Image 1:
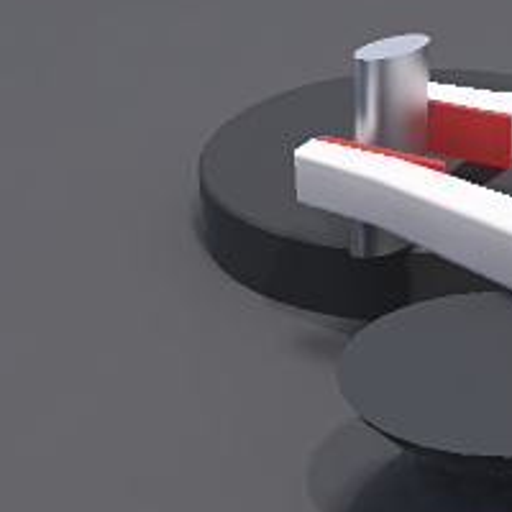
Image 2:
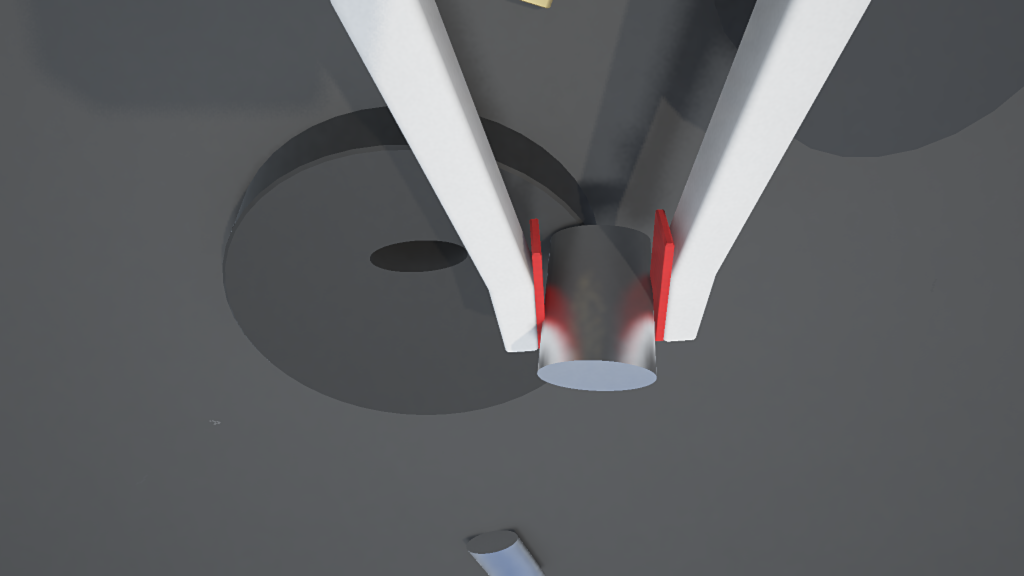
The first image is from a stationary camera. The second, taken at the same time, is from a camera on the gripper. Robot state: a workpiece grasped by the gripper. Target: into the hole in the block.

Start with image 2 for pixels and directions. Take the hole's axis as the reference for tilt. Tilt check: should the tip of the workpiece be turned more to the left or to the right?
left

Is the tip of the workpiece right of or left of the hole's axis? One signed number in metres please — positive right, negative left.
0.0423

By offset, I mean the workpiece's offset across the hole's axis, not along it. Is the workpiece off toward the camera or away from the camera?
toward the camera

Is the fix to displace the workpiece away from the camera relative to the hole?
Yes

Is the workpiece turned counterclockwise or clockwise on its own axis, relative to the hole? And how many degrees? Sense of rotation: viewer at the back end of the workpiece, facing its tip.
0°

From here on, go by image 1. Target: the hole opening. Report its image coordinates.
[480, 169]

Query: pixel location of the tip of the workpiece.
[386, 241]

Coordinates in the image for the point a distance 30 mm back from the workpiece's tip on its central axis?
[391, 92]

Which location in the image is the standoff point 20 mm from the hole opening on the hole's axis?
[478, 81]

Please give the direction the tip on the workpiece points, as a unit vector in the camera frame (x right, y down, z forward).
[0.00, 0.96, 0.26]

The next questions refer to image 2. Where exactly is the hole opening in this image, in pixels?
[418, 256]

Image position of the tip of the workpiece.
[600, 240]

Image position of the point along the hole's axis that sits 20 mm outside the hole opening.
[413, 318]

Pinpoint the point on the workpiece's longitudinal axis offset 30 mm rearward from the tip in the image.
[597, 340]

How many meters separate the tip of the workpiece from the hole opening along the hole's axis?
0.0026 m

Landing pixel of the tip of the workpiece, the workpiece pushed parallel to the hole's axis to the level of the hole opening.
[598, 233]

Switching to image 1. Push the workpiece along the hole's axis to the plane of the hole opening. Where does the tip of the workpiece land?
[387, 252]

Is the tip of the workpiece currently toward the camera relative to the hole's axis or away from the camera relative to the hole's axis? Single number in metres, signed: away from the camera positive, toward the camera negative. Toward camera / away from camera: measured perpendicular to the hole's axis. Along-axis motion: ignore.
-0.0380

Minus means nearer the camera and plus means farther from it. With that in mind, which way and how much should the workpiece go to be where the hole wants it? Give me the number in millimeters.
+38.0 mm

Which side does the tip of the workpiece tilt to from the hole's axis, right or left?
left
